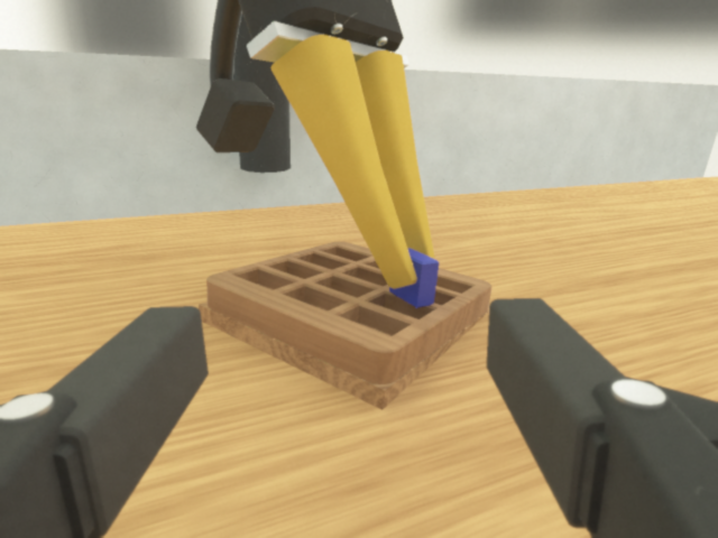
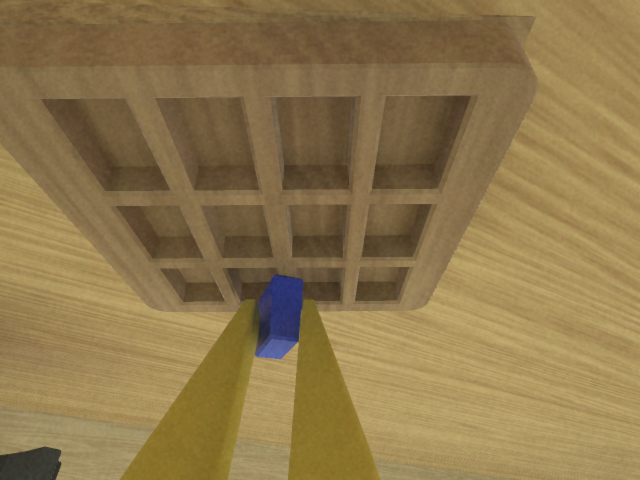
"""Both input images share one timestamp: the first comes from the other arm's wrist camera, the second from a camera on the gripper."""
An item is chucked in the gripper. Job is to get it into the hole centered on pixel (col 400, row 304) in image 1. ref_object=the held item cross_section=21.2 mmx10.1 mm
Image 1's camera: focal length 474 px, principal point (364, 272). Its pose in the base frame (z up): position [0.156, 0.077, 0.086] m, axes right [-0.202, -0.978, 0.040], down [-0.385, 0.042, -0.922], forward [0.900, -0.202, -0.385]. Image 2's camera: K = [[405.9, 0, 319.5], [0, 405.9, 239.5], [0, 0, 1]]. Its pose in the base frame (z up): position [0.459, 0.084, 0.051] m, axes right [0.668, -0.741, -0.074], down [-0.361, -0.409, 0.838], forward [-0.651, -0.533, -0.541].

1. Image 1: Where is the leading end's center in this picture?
(410, 299)
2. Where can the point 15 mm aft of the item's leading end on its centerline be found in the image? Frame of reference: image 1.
(414, 269)
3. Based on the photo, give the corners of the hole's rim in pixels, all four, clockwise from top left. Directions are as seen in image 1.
(366, 300), (385, 291), (435, 307), (418, 318)
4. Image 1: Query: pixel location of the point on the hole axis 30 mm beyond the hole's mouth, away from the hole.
(408, 241)
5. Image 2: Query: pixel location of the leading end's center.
(280, 288)
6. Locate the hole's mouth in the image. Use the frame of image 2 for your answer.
(256, 287)
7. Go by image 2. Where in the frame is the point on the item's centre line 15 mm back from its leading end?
(277, 328)
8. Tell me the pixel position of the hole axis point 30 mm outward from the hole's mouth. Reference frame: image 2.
(248, 373)
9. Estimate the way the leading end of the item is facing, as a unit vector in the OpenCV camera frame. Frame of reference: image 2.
[0.00, -0.84, 0.54]
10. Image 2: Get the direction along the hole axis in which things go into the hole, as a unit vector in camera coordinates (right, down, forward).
[0.00, -0.84, 0.54]
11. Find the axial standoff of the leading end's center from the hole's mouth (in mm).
0.1
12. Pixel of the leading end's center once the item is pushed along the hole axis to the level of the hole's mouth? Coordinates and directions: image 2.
(280, 287)
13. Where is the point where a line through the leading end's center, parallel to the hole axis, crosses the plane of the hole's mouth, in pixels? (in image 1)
(410, 299)
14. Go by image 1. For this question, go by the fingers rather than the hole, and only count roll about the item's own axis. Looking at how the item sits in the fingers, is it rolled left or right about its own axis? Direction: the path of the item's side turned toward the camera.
Left
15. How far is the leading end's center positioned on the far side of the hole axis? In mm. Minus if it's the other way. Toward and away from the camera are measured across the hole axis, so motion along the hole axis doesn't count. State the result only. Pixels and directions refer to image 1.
7.4
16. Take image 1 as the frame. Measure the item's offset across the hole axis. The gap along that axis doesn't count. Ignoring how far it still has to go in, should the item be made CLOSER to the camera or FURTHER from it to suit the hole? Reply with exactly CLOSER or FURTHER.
CLOSER
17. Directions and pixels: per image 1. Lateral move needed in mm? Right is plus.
-4.1 mm
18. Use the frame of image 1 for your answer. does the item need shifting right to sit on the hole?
no
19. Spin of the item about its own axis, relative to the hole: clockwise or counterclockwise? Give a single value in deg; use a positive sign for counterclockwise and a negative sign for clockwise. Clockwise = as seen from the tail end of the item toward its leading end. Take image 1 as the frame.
-21
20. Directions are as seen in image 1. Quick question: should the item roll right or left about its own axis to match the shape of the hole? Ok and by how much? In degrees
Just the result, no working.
21° right
